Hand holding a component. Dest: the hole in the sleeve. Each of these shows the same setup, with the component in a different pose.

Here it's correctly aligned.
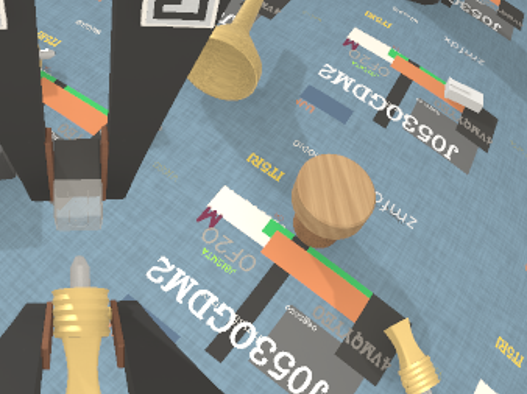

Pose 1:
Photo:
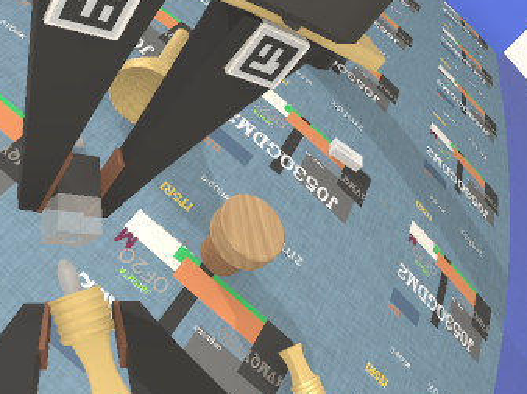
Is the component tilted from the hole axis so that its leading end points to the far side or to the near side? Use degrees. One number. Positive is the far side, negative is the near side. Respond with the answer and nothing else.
-6
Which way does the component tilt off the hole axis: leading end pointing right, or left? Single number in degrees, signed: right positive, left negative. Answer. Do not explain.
-18

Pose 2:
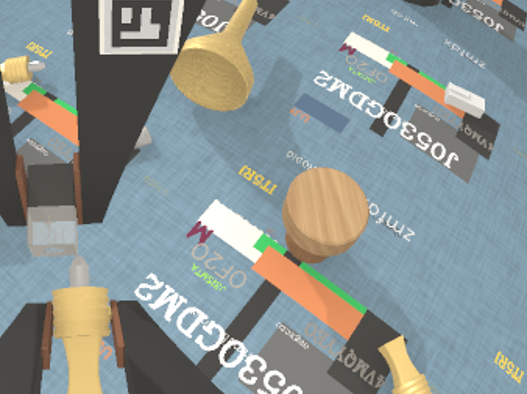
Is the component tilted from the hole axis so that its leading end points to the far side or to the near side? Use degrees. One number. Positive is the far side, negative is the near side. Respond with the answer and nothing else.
1
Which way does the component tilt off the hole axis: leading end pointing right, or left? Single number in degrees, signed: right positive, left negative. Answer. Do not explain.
-1

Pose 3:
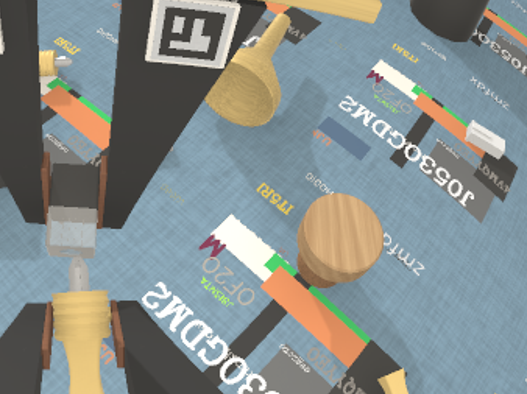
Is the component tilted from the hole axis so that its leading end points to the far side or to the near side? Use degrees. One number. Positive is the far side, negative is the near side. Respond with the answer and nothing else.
-6
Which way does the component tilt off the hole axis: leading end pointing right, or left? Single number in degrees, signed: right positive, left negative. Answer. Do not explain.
-8

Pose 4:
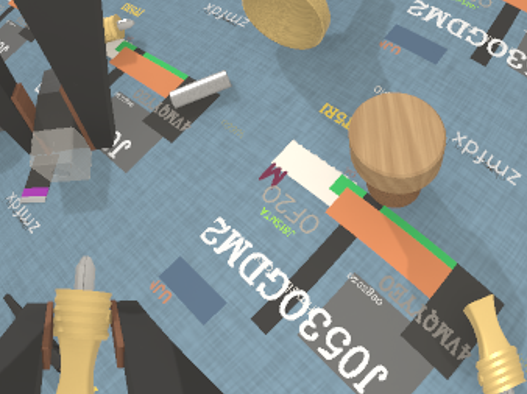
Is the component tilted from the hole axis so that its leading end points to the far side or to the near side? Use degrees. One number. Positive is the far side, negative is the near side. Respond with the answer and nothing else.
-2
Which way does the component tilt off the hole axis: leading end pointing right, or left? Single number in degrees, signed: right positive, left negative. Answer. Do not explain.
1

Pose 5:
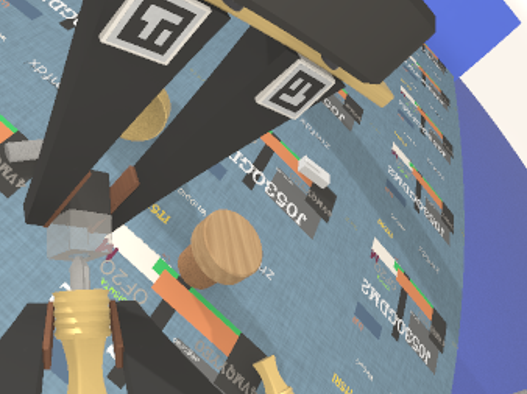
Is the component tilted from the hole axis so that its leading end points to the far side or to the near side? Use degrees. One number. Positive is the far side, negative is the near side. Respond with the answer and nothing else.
-3
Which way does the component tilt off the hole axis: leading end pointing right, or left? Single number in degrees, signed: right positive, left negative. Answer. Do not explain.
-2

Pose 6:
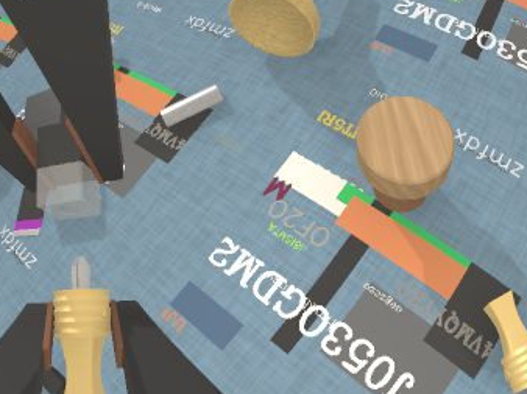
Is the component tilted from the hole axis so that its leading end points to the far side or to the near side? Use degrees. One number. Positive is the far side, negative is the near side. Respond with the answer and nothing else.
-2
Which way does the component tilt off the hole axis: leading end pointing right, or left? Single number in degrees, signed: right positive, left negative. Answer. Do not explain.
0

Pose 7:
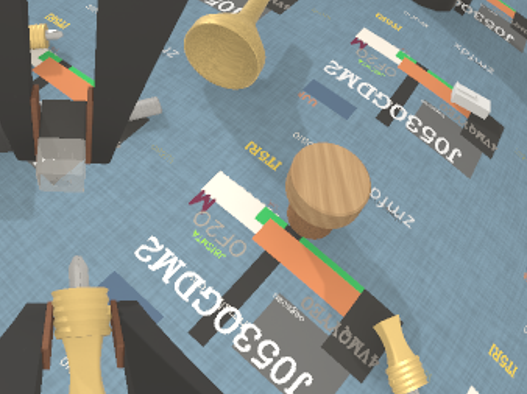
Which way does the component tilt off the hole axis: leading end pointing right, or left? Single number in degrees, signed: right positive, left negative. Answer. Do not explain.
-6
